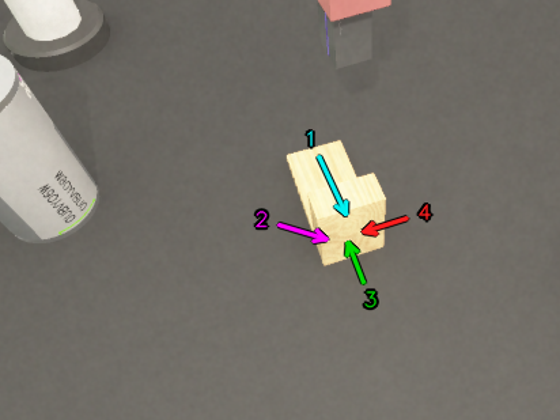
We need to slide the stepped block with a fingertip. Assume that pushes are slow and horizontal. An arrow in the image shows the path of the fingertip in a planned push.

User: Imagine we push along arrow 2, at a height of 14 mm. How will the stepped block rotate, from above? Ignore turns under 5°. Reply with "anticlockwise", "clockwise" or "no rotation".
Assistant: anticlockwise
